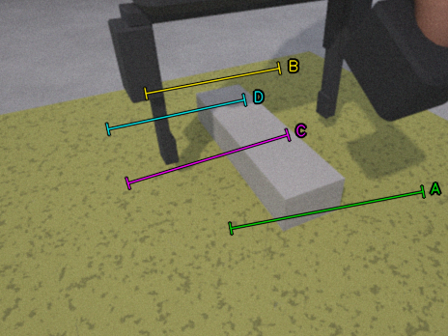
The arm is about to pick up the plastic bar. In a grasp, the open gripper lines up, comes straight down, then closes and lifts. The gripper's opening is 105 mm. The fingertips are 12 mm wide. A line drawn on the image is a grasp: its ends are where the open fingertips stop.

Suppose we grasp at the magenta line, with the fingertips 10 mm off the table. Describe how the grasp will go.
It's held firmly, and lifts cleanly.
